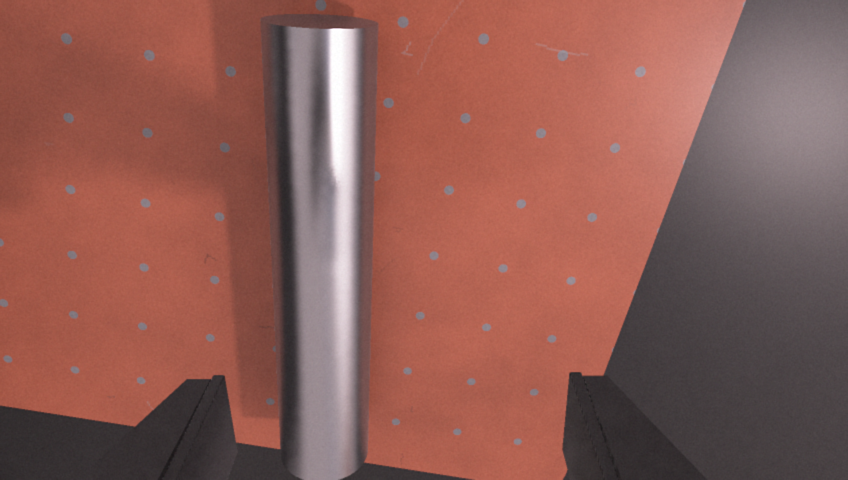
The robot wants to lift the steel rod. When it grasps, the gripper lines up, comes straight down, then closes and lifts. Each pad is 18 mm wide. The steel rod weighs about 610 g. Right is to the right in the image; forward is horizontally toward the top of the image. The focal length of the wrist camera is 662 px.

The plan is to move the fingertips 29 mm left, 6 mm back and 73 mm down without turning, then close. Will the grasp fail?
No

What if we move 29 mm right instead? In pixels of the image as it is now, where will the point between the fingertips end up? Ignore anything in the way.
(557, 412)

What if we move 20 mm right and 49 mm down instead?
(486, 283)

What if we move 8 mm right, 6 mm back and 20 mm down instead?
(442, 374)

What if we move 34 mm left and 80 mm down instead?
(293, 231)

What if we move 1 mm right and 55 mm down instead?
(411, 271)

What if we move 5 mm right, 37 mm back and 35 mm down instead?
(428, 440)
